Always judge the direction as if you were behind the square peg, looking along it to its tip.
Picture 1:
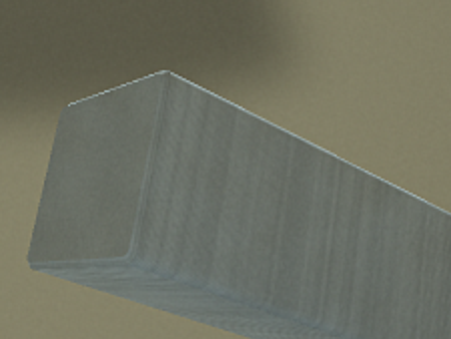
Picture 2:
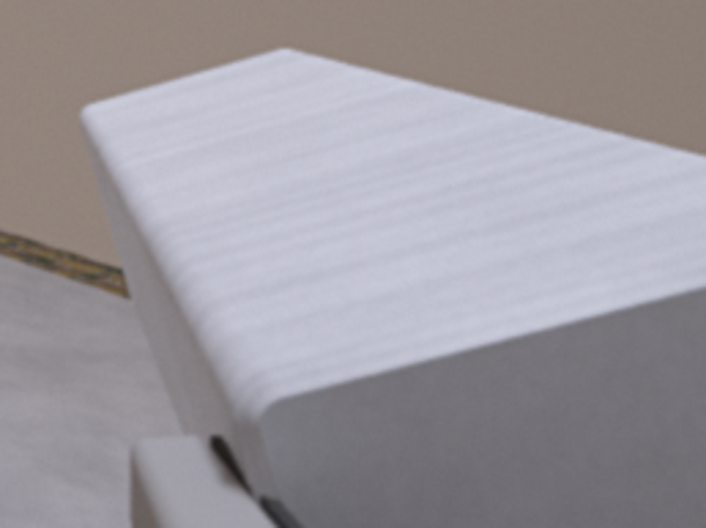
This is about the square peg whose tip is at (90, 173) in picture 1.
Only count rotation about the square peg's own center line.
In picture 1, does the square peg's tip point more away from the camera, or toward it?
Toward
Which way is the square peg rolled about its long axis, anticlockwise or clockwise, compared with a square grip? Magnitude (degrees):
16 degrees anticlockwise
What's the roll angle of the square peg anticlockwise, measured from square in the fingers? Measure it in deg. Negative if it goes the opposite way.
16
